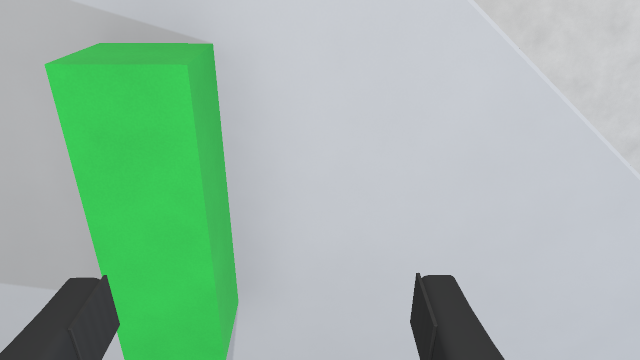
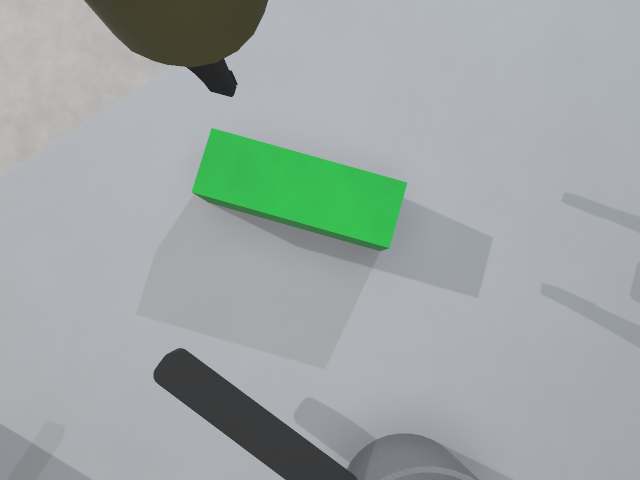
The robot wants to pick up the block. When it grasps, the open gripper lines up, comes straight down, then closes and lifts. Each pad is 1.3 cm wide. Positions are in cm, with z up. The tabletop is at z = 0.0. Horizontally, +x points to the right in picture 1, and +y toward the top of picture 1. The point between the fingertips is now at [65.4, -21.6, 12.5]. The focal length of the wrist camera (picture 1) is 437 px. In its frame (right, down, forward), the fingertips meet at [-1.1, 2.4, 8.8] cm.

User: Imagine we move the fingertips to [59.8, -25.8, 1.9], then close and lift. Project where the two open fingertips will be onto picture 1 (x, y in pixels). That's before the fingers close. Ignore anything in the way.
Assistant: [103, 212] and [234, 212]

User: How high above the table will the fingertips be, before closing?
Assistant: 1.9 cm

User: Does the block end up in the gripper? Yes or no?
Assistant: Yes

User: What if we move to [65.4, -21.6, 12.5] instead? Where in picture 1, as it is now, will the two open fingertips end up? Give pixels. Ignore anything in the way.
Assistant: [114, 300] and [413, 298]

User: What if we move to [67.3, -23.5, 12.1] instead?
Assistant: [221, 351] and [481, 349]
